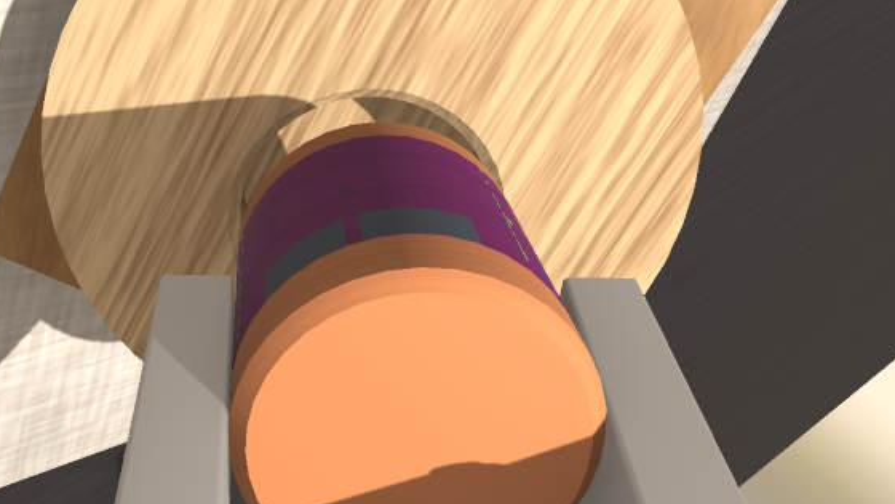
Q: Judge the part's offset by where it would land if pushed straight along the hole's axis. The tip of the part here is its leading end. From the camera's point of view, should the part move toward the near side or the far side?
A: Toward the far side.
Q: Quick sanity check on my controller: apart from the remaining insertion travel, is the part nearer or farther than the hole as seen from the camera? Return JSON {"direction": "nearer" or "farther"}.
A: {"direction": "nearer"}
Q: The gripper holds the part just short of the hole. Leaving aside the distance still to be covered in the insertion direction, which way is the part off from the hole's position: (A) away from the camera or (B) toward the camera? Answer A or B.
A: B
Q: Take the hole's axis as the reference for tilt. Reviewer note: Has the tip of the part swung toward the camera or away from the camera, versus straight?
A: The tip has swung 2° away from the camera.
